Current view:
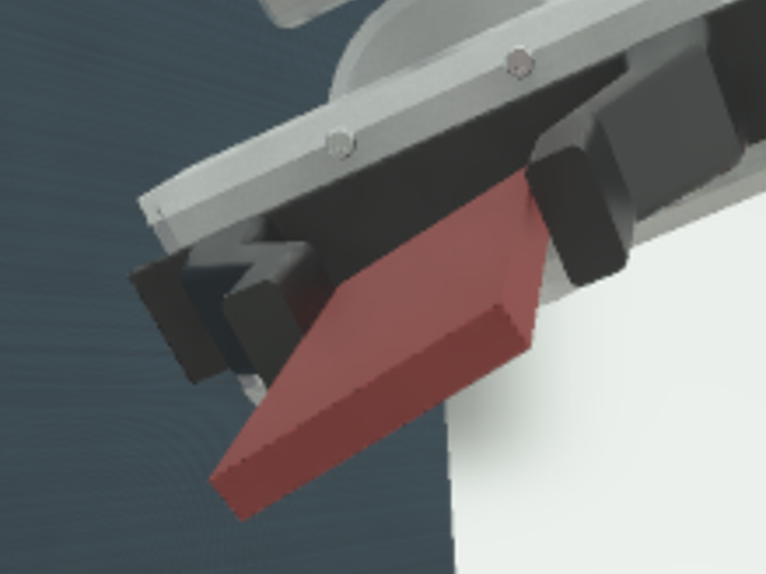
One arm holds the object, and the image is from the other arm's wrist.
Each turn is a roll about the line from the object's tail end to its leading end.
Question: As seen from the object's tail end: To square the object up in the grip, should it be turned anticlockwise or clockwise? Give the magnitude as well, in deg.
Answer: 8° anticlockwise

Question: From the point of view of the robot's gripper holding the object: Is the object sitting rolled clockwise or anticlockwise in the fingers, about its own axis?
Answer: clockwise

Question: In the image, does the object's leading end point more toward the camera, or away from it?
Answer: toward

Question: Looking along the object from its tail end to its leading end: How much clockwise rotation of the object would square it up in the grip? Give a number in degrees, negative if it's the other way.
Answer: -8
